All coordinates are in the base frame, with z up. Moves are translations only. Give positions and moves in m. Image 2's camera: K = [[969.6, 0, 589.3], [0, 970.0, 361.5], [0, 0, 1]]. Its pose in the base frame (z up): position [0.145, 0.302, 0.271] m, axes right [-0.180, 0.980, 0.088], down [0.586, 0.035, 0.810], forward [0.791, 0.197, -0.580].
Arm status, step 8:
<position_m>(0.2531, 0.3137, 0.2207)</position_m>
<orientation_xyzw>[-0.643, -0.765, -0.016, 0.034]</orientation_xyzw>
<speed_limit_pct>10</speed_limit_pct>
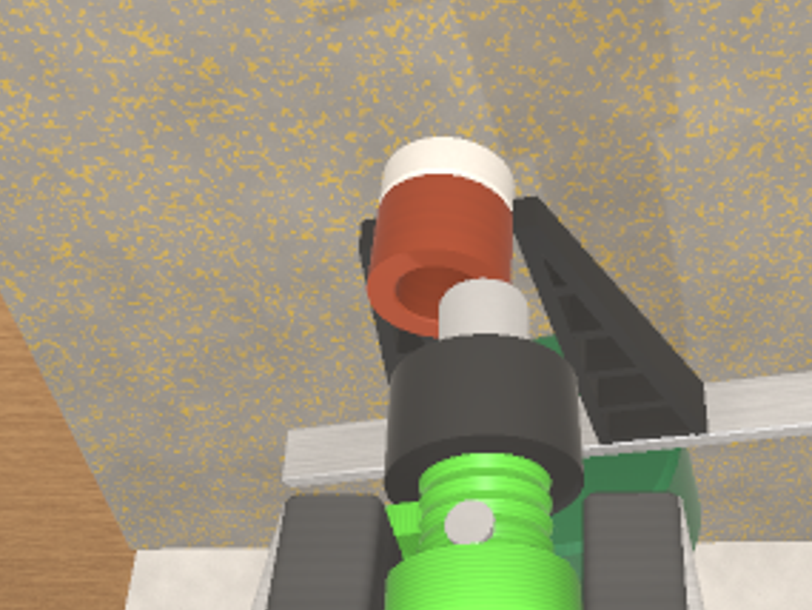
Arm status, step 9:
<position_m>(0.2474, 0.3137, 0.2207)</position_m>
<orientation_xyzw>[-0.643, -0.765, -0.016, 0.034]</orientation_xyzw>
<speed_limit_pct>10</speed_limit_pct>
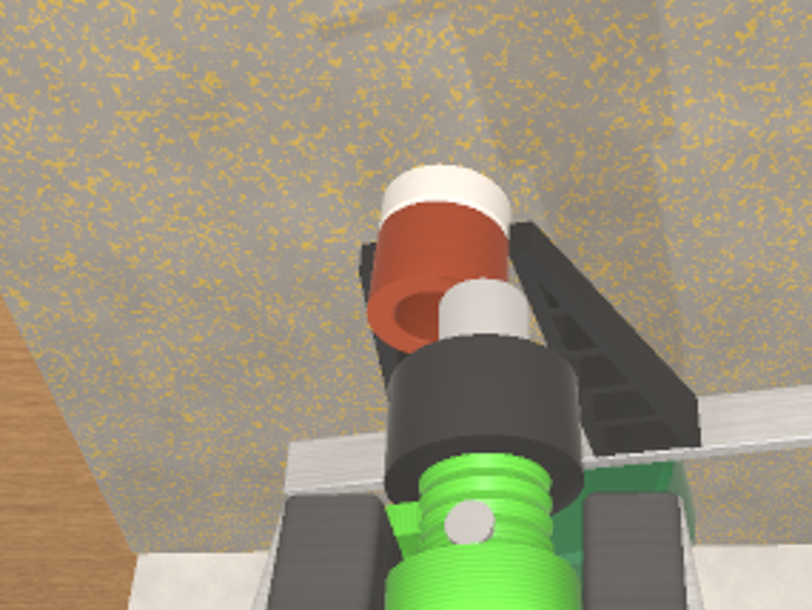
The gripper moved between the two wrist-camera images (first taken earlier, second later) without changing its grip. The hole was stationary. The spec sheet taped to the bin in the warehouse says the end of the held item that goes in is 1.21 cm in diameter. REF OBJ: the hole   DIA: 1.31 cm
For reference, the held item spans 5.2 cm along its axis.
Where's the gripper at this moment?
(0.2474, 0.3137, 0.2207)
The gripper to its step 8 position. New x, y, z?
(0.2531, 0.3137, 0.2207)
